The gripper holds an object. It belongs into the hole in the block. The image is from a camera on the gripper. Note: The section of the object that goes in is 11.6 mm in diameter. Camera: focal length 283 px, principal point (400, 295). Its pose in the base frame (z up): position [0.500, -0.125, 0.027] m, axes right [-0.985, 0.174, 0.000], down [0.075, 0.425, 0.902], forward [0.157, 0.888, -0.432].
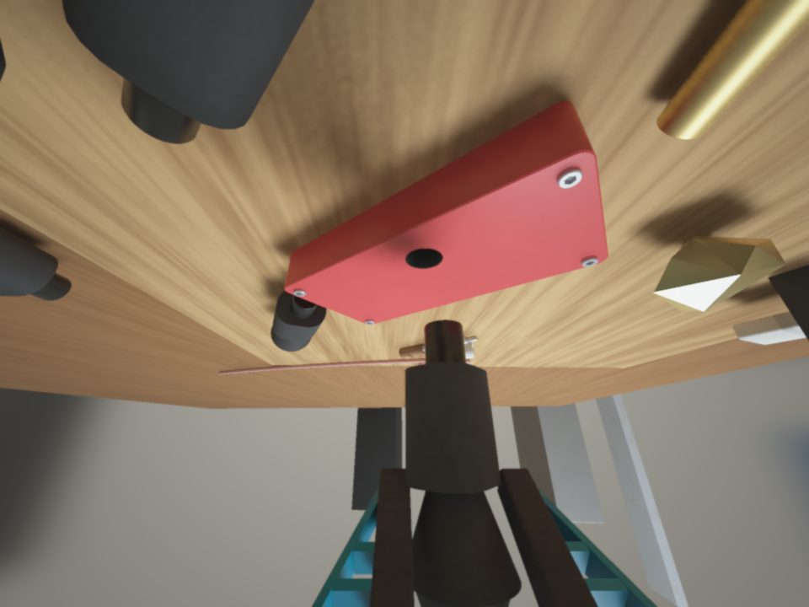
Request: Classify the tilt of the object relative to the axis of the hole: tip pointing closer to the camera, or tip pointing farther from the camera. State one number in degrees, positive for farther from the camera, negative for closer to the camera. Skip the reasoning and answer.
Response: 0

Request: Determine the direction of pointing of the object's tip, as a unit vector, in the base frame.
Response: [0.00, 0.00, -1.00]

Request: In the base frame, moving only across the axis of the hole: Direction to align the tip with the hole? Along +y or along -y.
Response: -y

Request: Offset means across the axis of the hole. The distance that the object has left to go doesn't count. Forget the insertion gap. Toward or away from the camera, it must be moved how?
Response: Toward the camera

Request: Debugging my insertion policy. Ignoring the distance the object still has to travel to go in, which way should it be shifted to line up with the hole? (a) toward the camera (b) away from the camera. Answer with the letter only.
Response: a

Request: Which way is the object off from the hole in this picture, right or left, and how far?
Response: Right, 4.8 mm

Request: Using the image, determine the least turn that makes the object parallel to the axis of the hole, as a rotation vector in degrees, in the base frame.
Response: [0, 0, 0]

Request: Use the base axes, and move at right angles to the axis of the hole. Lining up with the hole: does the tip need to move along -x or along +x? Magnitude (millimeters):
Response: 4.7 mm +x

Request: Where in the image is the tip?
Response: (443, 326)

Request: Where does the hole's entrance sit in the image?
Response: (424, 259)

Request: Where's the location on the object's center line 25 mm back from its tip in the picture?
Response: (449, 416)

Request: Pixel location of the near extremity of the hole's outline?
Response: (423, 248)

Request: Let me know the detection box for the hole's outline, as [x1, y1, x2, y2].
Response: [406, 248, 442, 268]

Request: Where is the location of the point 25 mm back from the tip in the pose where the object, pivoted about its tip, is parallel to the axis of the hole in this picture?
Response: (449, 416)

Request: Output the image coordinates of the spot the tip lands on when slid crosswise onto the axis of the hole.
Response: (426, 324)

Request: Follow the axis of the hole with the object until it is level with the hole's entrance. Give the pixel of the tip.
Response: (438, 261)

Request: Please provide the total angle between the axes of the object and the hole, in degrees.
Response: 0
